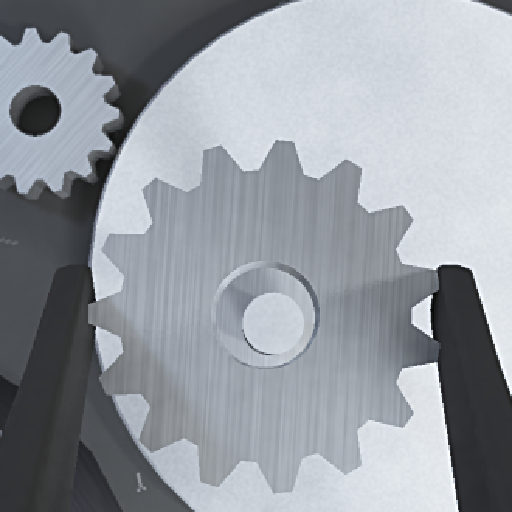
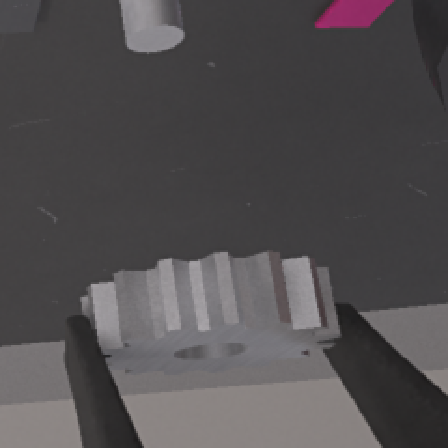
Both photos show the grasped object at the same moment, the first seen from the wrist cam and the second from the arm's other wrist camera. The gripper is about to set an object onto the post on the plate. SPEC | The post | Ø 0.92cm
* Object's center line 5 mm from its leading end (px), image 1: (265, 316)
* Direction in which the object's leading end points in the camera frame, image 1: [0.00, 0.06, 1.00]
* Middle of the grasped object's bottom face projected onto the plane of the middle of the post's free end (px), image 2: (163, 38)
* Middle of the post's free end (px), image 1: (273, 323)
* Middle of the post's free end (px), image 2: (155, 39)
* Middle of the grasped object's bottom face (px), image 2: (201, 286)
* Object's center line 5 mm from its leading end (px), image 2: (205, 319)
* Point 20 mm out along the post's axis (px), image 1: (275, 320)
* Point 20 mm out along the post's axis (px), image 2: (171, 151)
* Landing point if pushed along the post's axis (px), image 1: (263, 323)
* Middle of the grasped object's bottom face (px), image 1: (265, 317)

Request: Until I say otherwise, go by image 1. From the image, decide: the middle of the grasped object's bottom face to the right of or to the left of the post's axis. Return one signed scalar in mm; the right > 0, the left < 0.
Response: -1.4

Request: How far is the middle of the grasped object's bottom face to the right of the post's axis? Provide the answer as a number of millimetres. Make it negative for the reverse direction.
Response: -1.4

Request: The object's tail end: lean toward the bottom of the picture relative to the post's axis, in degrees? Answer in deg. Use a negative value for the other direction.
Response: -0.1

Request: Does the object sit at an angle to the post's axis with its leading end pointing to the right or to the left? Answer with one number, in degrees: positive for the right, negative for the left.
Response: 0.2
